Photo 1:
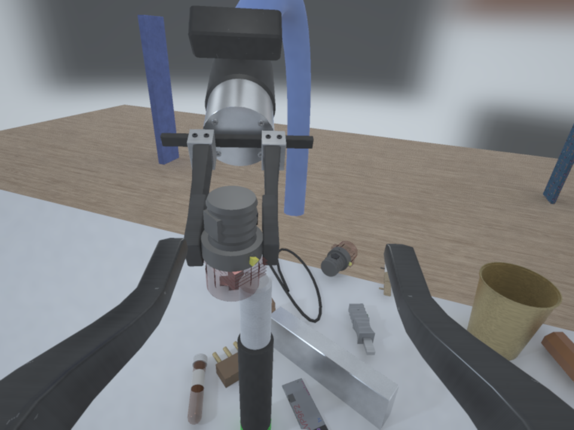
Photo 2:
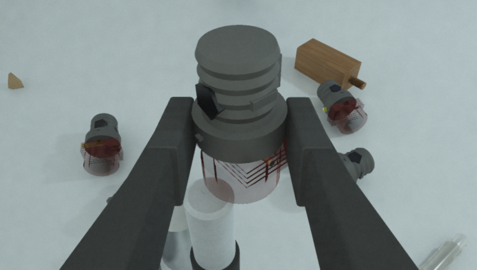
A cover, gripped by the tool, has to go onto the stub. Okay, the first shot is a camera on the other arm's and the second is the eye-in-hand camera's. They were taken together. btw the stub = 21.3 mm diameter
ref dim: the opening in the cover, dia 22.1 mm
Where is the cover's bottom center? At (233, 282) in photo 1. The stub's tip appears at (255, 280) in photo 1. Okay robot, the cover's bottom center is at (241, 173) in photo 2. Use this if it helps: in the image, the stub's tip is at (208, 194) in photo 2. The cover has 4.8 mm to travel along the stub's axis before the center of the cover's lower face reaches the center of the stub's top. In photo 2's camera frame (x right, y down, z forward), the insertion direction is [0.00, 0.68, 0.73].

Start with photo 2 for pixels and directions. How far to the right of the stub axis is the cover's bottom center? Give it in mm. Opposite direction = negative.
13.9
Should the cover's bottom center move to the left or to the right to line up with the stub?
left
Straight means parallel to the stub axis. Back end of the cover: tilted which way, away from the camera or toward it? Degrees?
Away from the camera, 5°
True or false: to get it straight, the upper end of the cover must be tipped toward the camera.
True
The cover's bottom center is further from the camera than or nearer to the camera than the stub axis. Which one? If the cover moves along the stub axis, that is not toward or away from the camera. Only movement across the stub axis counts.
further
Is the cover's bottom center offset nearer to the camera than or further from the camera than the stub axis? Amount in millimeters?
further, 6.5 mm
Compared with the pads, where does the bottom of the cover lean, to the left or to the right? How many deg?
right, 2°
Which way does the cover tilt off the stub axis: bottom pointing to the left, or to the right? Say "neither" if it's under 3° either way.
neither
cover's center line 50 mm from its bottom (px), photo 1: (232, 212)
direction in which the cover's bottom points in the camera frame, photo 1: [-0.07, 0.84, 0.54]
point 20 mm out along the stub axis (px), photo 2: (205, 164)
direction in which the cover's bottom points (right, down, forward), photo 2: [0.03, 0.74, 0.67]
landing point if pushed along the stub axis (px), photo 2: (241, 180)
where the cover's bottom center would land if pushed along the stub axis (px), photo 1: (233, 288)
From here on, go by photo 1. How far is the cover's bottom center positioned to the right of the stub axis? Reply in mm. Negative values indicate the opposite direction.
-13.8
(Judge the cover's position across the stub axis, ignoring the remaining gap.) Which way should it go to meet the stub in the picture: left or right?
Right
